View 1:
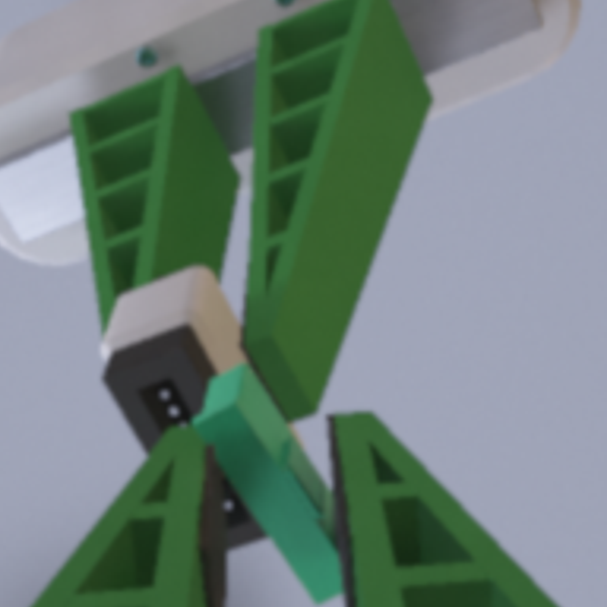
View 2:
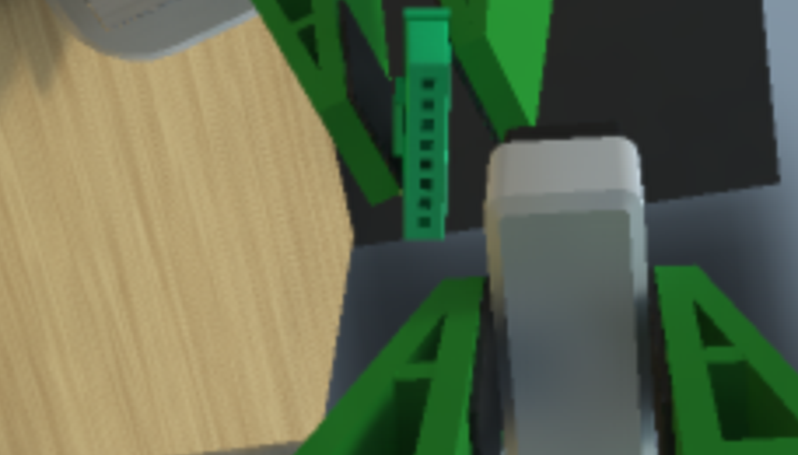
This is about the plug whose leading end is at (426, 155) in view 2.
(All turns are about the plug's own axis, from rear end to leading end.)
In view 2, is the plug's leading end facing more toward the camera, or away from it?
Toward
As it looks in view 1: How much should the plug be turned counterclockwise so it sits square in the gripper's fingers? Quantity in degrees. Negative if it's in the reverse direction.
-27
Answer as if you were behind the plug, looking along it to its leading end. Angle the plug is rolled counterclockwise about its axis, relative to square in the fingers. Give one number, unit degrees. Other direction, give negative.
27
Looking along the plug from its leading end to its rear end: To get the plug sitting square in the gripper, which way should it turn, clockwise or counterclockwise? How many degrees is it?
Counterclockwise, 27°
